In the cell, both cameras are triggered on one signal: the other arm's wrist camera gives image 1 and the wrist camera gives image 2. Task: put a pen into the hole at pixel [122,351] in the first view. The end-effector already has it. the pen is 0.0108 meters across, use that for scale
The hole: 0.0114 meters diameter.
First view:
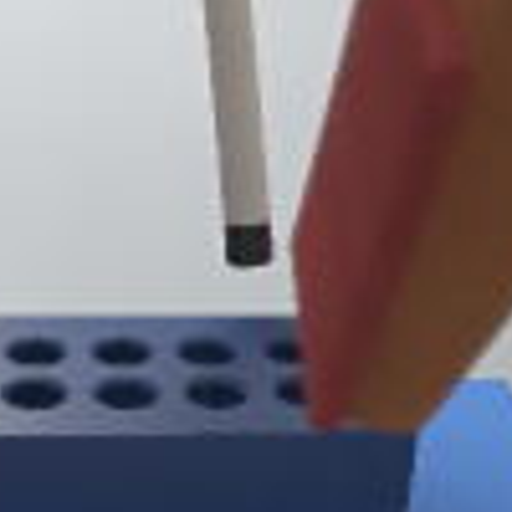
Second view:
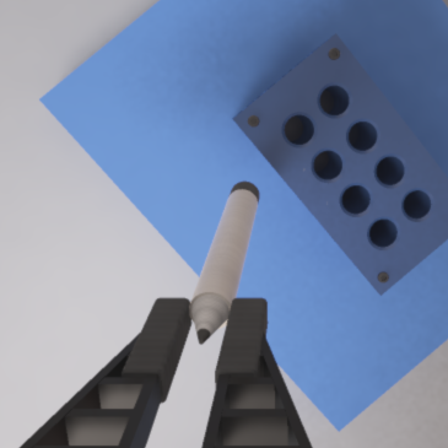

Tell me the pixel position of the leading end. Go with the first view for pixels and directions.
(250, 264)
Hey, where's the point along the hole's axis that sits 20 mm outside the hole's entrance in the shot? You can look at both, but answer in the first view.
(124, 261)
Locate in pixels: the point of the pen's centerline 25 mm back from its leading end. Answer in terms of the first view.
(241, 153)
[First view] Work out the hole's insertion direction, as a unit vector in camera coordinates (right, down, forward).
[0.02, 0.95, 0.32]
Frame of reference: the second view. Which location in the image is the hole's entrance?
(356, 200)
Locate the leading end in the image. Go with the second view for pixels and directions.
(245, 194)
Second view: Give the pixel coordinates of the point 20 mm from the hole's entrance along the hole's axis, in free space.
(367, 207)
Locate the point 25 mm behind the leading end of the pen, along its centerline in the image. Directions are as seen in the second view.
(237, 220)
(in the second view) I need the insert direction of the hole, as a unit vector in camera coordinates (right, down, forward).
[-0.14, -0.13, 0.98]
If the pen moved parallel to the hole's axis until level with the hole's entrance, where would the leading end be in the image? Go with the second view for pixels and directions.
(245, 192)
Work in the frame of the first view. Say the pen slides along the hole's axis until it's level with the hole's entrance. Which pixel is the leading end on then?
(249, 287)
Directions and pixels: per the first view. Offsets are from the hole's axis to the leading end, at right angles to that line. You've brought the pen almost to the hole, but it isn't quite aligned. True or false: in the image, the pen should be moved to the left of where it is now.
True
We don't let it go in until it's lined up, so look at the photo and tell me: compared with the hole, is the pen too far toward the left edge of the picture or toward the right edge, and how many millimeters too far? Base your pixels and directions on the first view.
Toward the right edge, 26.7 mm
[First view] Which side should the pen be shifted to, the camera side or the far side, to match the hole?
The camera side, 34.1 mm.
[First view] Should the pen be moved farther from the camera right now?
No
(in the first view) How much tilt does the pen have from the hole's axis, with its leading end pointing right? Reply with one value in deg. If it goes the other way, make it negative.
7
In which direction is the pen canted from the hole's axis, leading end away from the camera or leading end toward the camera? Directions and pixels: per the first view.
toward
